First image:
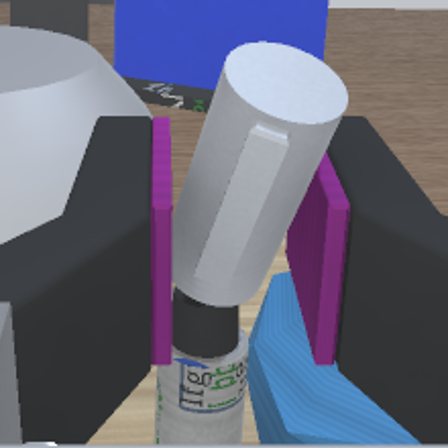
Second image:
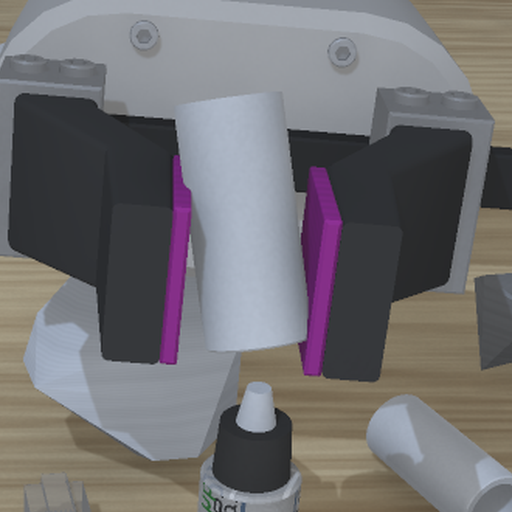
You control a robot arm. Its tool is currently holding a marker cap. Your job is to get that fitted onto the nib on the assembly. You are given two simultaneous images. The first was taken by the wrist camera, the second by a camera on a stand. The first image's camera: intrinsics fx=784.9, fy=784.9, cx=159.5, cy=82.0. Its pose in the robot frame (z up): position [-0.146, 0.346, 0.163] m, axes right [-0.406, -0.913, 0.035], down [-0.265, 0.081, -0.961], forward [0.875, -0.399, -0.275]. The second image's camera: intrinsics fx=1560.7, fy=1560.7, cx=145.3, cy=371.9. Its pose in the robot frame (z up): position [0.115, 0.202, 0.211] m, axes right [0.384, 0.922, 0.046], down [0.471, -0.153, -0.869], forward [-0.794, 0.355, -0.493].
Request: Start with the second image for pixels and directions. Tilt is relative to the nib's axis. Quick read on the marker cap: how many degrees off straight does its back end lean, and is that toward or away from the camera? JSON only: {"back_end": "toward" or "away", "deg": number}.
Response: {"back_end": "away", "deg": 21}

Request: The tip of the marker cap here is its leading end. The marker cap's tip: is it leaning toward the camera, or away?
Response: toward

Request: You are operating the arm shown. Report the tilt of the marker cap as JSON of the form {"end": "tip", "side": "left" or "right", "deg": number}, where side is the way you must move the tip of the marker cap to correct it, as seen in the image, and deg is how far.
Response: {"end": "tip", "side": "left", "deg": 12}

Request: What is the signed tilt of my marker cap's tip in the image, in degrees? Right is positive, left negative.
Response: 12°

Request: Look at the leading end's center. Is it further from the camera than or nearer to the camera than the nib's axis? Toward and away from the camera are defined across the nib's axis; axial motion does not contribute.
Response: further

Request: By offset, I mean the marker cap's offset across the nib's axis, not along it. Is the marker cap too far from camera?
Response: Yes
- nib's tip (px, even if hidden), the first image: (208, 258)
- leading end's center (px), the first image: (212, 263)
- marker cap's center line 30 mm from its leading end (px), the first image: (275, 108)
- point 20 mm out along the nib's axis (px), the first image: (215, 137)
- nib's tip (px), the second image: (259, 387)
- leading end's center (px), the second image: (258, 343)
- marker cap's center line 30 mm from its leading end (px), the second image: (231, 130)
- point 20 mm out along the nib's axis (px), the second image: (271, 256)
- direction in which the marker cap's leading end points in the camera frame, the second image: [0.13, 0.98, 0.13]
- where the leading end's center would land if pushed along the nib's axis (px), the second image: (257, 362)
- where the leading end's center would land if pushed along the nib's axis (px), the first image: (211, 282)

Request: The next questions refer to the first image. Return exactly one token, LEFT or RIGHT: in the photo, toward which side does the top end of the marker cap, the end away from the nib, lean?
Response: RIGHT
